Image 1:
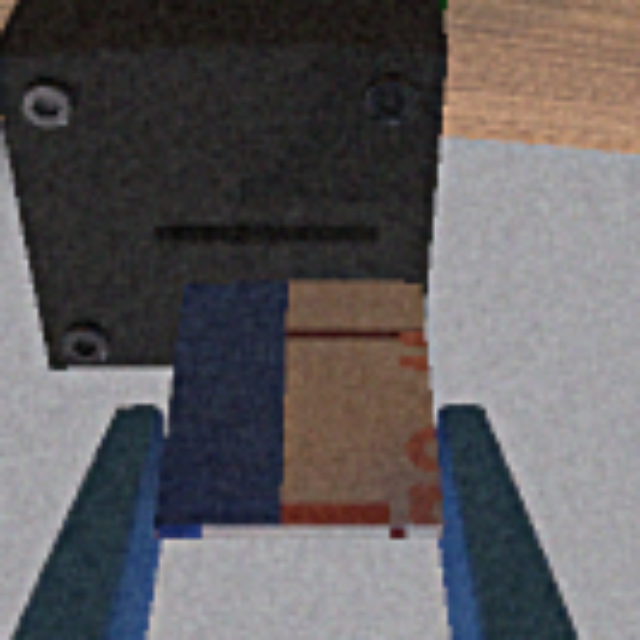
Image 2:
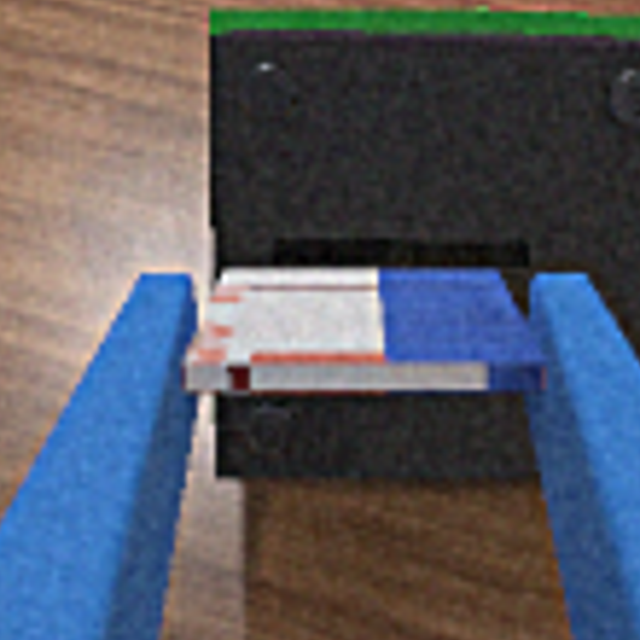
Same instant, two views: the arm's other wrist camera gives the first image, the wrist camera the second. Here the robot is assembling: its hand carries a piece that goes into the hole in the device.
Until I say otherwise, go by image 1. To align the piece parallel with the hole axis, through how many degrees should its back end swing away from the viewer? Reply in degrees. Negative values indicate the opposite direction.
0
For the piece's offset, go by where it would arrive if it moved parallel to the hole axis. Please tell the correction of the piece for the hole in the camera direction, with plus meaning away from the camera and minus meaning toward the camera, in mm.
+1 mm
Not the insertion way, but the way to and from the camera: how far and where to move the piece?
1 mm farther from the camera
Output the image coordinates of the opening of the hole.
[266, 233]
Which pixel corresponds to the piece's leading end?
[302, 289]
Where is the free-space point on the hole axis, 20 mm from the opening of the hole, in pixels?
[259, 356]
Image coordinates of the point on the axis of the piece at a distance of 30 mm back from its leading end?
[299, 515]
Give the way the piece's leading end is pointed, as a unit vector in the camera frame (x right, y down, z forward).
[0.00, -0.76, 0.64]
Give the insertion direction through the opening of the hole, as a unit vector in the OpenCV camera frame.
[0.00, -0.76, 0.64]
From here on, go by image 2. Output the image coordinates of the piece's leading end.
[360, 281]
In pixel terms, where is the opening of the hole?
[402, 253]
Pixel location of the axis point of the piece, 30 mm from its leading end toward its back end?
[363, 369]
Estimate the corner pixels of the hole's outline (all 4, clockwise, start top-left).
[274, 239], [529, 241], [528, 267], [274, 265]
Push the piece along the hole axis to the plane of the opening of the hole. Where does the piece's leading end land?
[359, 259]
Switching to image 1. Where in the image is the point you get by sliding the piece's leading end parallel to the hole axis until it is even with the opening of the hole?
[303, 228]
